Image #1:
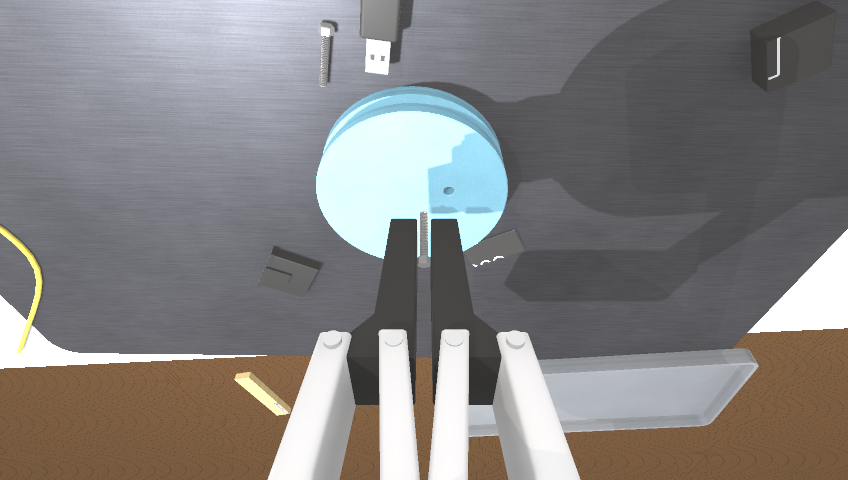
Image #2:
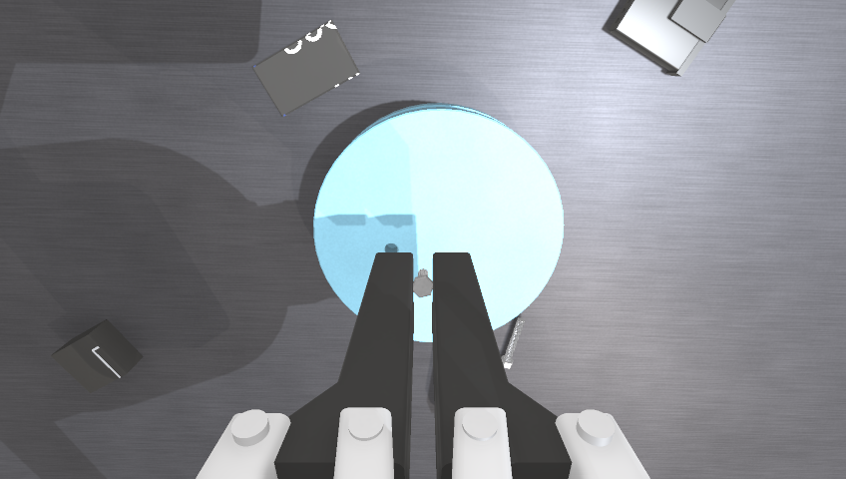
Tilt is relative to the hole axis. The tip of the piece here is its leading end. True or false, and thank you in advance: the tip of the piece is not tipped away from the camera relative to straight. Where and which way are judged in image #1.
True
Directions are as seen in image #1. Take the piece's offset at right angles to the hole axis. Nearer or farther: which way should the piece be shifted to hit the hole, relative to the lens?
Farther
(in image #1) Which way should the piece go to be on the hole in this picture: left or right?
right
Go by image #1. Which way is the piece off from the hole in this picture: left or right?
left
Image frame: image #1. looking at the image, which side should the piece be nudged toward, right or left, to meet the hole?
right
